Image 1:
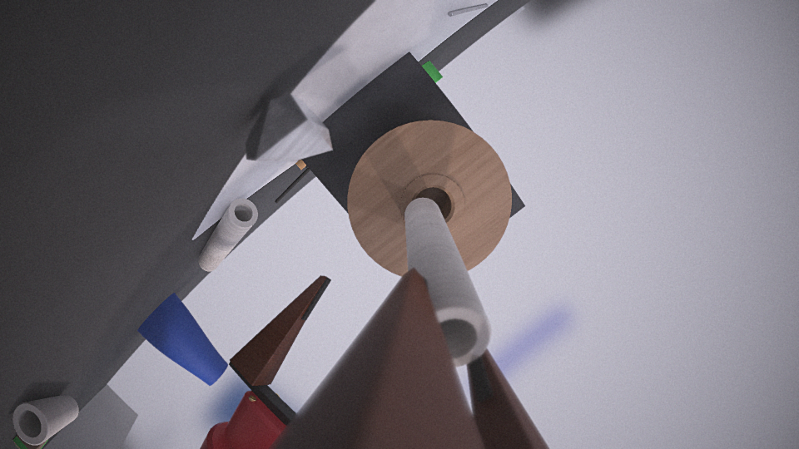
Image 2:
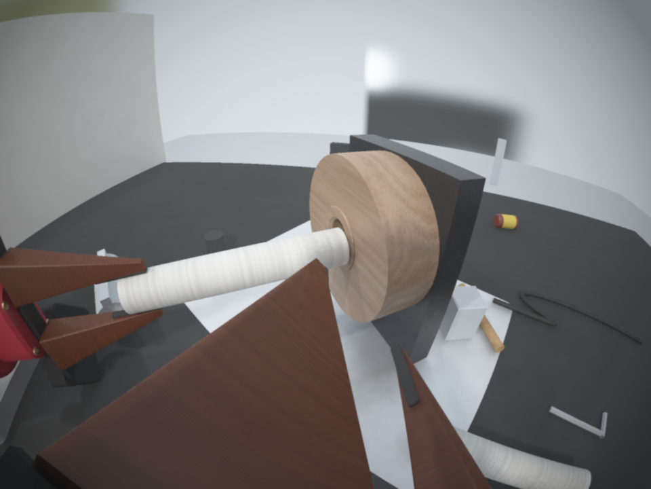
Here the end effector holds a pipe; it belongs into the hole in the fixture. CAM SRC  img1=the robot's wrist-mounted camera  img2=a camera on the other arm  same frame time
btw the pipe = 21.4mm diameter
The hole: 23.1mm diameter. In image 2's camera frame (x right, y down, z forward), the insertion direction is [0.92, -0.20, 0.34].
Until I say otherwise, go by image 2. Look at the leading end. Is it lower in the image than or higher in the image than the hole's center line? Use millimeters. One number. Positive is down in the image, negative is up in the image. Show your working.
Leading end at [340, 246], hole at [337, 238]
Gap along the axis ≈ 1.6 mm
Pushed straight in, it lands at [343, 245]
Its miss has a component of 7.8 px down in the image
Scale that way ≈ 1.73 px/mm
Offset = 7.8 / 1.73 = 4.5 mm
Answer: 4.5

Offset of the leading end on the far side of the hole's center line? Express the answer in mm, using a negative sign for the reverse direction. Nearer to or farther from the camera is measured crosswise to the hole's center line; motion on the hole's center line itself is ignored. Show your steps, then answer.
Image 2: leading end at [340, 246], hole at [337, 238]
Image 1: leading end at [422, 215], hole at [433, 206]
Let g be the gap along the axis, d the offset away from image 2's camera, and s the offset downward in image 2
s ≈ 4.5 mm
In image 2 it looks -1.0 mm out along the axis: 0.92 g + 0.38 d - 0.01 s = -1.0
In image 1 it looks 2.4 mm out along the axis: 0.26 g - 0.75 d - 0.61 s = 2.4
Solving: g = 1.6 mm, d = -6.3 mm
Answer: -6.3
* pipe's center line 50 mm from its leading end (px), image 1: [429, 244]
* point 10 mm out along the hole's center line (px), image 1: [434, 210]
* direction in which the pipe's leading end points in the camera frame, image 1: [0.00, -0.29, 0.96]
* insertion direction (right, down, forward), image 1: [0.00, -0.29, 0.96]
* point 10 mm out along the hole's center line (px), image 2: [321, 242]
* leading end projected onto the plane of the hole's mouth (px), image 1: [422, 214]
